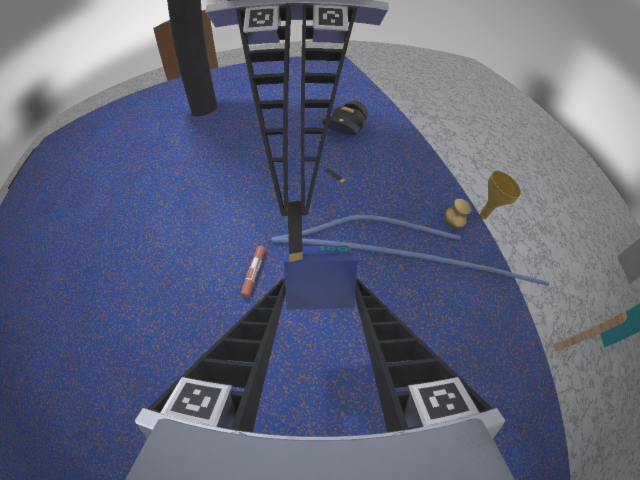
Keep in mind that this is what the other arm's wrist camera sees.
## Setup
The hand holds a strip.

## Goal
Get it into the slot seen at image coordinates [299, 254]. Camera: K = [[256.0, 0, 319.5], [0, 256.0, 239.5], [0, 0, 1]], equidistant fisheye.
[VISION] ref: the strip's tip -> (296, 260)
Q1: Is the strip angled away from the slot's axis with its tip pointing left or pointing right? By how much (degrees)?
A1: 0°

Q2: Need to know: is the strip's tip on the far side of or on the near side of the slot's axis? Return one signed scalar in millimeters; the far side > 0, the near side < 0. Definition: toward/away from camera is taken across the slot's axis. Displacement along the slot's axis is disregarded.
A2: -9.9

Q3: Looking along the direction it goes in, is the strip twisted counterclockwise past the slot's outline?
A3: Yes.

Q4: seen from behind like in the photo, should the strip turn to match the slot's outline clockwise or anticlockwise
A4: clockwise

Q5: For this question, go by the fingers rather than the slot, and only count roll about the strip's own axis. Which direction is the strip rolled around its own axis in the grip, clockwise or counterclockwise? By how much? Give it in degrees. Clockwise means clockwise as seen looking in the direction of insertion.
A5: Unclear from this view: probably between 6° counterclockwise and 39° counterclockwise. A closer look or another angle would help.
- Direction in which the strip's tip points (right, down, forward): [0.00, 0.97, 0.25]
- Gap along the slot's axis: 0.2 mm
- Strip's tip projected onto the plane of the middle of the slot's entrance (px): (296, 260)
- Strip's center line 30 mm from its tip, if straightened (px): (294, 201)
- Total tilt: 0°
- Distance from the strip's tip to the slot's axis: 10.1 mm
